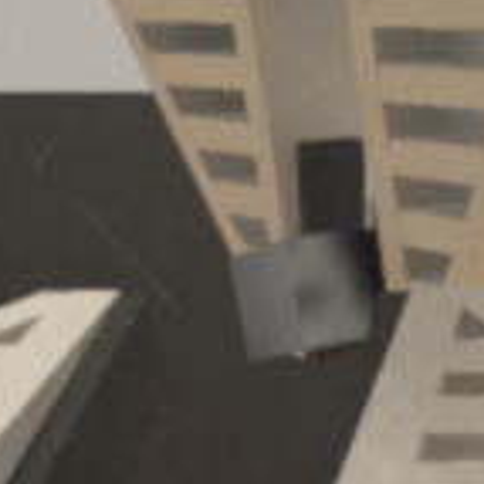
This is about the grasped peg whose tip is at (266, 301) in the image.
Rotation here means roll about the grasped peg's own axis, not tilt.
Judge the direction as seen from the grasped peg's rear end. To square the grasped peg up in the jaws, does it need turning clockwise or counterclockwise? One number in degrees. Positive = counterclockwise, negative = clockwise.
+17

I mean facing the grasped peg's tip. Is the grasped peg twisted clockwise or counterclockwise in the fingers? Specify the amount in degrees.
counterclockwise, 17 degrees
